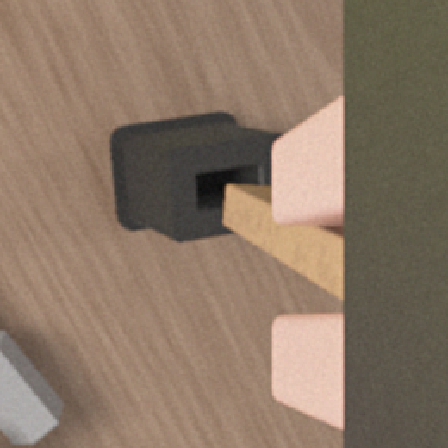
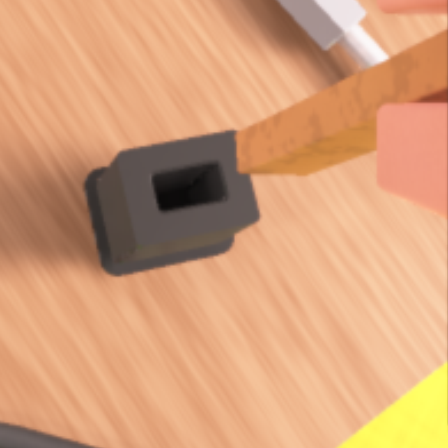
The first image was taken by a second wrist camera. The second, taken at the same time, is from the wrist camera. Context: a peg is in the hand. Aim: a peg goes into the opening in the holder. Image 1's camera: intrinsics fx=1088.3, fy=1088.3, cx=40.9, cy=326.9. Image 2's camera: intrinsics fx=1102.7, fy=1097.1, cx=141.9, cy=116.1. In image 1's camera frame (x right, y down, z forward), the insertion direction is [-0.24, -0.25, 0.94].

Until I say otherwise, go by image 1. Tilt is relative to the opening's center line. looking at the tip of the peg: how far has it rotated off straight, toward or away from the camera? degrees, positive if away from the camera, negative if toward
+11°

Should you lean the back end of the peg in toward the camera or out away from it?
away

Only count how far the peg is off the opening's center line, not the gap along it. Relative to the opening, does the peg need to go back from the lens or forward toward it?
Back from the lens, 5.9 mm.

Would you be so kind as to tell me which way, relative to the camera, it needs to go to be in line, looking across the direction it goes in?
Away from the camera

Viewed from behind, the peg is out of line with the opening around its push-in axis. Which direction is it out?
Clockwise

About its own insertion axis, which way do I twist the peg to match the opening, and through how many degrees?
Counterclockwise, through 10 degrees.

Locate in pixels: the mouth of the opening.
(229, 187)

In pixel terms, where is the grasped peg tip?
(263, 206)

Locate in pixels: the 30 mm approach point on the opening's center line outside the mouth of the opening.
(315, 215)

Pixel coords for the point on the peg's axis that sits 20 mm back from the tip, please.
(303, 226)

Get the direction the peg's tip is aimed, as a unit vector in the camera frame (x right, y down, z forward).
[-0.05, -0.23, 0.97]

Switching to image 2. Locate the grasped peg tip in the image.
(272, 153)

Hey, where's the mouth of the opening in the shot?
(189, 186)

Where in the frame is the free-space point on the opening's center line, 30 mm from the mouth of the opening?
(238, 144)

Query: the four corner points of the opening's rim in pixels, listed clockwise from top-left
(150, 174), (218, 161), (227, 198), (159, 212)

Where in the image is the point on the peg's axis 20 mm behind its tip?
(350, 121)

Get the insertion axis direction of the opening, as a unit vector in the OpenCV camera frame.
[-0.18, 0.25, 0.95]

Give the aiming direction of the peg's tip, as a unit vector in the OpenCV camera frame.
[-0.36, 0.23, 0.90]

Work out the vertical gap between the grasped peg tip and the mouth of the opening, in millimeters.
25.6 mm

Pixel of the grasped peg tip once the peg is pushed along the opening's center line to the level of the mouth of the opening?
(225, 188)

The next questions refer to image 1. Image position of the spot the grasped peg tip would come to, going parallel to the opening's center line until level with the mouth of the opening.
(195, 184)
